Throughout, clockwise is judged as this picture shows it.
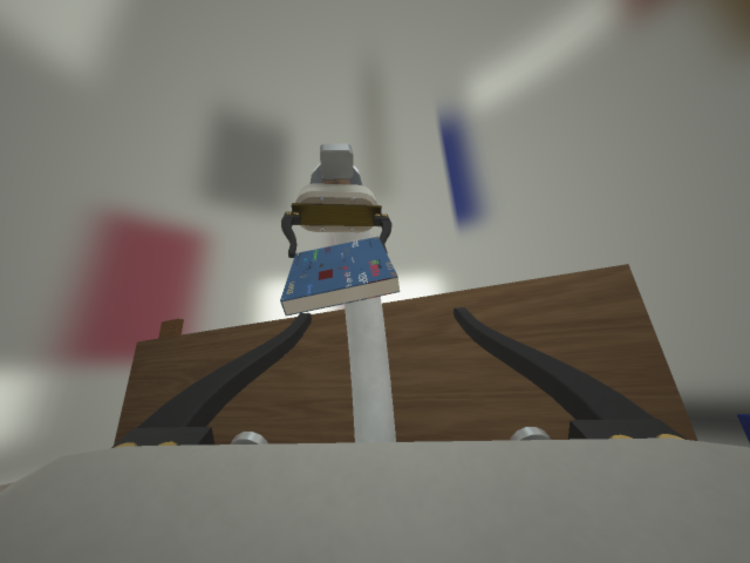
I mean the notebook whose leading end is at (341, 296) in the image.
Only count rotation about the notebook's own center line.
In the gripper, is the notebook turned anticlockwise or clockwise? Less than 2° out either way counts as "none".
anticlockwise
